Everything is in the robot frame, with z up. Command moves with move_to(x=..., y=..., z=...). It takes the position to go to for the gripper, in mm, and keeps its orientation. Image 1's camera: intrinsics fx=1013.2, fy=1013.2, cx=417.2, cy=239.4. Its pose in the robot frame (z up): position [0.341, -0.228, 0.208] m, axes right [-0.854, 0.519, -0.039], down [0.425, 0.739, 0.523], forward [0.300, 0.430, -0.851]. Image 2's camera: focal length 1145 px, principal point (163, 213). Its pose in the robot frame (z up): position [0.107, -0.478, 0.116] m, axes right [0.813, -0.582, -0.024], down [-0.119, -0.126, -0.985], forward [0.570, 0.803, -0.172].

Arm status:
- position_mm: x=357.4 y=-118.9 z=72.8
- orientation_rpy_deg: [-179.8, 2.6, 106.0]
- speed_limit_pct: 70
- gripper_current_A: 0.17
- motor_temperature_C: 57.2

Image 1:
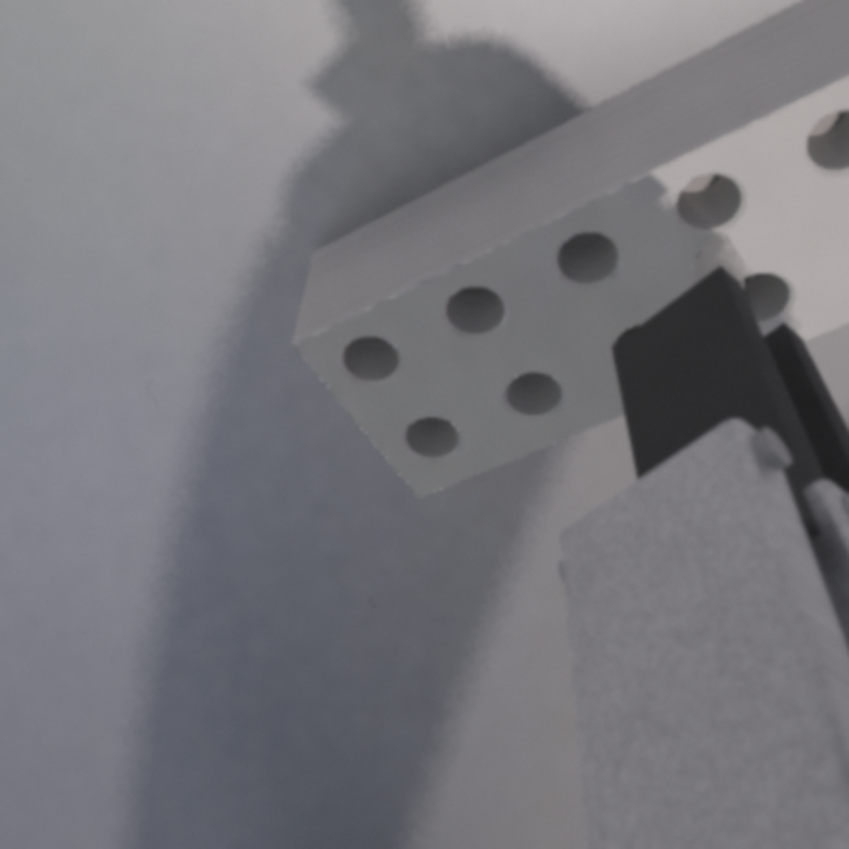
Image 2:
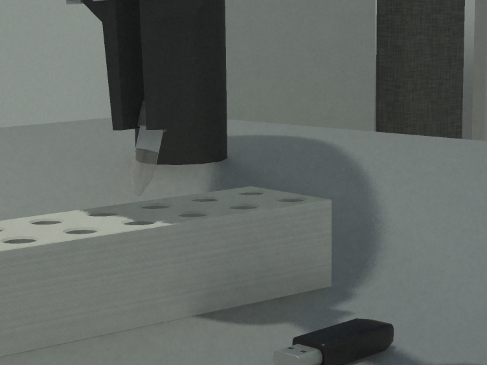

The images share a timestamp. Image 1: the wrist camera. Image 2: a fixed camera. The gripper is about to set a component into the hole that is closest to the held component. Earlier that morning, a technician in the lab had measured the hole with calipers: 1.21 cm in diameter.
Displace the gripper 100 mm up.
move_to(x=357.4, y=-118.9, z=172.8)

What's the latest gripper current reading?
0.17 A

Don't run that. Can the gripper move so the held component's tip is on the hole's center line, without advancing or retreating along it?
move_to(x=356.9, y=-120.0, z=72.8)
